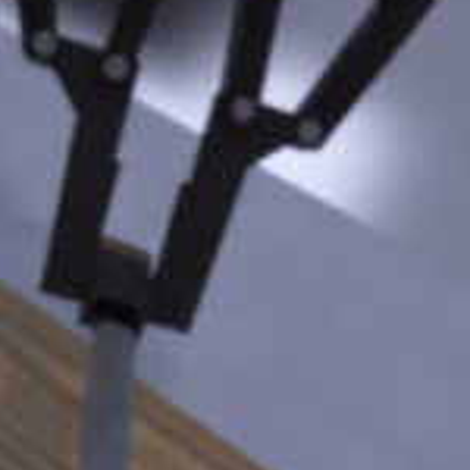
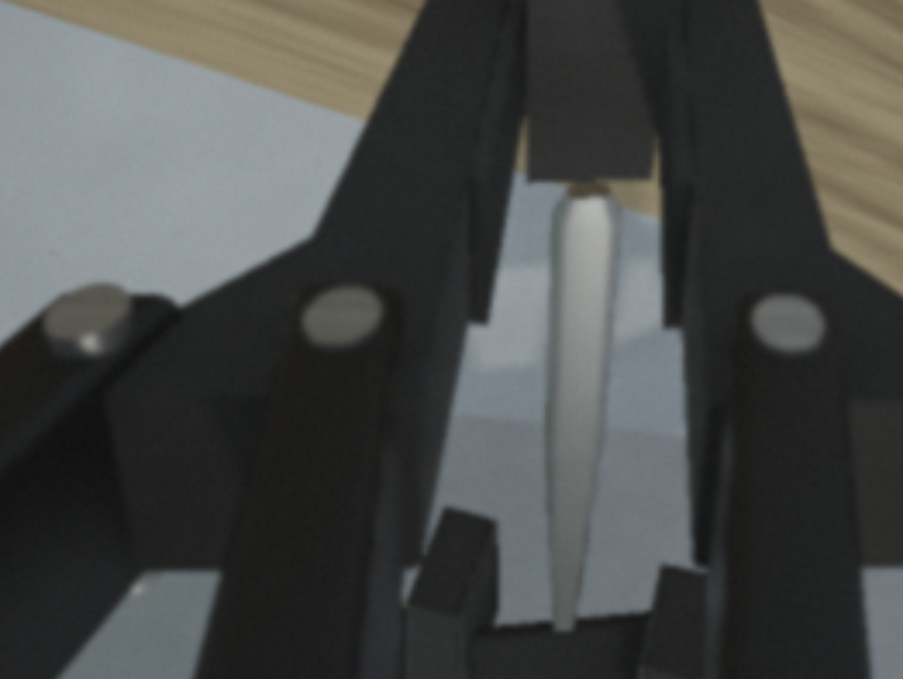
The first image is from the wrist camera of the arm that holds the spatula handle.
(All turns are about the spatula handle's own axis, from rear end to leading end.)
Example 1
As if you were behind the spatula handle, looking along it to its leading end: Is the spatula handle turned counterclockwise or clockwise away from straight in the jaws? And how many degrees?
18.3 degrees clockwise
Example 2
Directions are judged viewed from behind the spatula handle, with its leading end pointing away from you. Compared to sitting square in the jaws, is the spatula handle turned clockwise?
yes
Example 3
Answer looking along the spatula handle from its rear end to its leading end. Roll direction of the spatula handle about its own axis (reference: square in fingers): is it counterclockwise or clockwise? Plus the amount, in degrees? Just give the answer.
18.3 degrees clockwise
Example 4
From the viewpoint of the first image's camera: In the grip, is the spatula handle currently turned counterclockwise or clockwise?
clockwise
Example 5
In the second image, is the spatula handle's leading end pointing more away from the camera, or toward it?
toward
